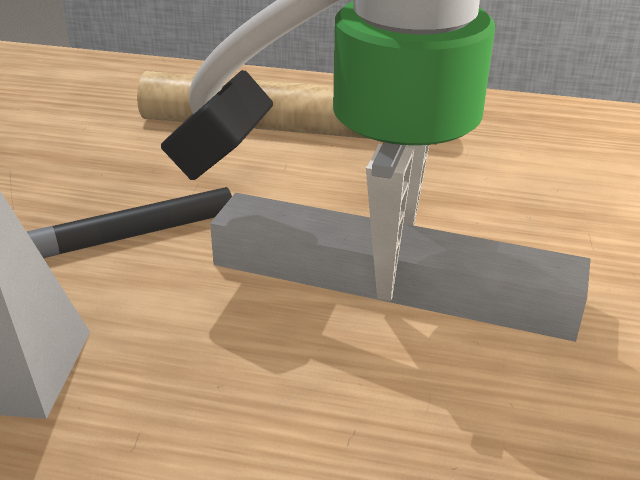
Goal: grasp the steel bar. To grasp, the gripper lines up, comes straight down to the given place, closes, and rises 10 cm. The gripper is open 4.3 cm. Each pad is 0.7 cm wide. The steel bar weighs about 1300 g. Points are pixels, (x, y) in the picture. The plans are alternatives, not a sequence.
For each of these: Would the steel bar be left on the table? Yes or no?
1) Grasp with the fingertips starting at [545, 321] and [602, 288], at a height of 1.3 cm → Yes
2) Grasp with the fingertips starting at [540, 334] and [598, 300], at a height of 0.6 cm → Yes
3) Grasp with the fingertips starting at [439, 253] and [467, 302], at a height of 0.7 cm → Yes
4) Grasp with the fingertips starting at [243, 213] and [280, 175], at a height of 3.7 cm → Yes
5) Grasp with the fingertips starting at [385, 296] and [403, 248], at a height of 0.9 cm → No
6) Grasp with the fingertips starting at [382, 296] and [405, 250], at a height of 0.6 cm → No
